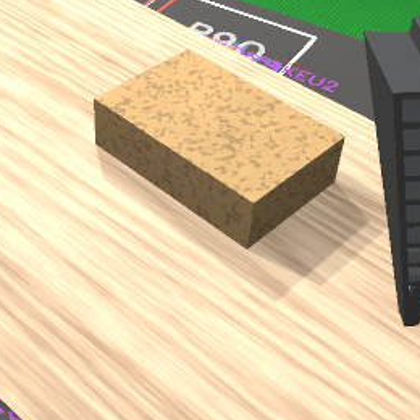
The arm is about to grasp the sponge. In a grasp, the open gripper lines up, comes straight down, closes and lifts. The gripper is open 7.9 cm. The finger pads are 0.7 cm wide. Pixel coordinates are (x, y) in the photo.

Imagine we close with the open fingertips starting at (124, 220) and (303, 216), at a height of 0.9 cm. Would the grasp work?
No
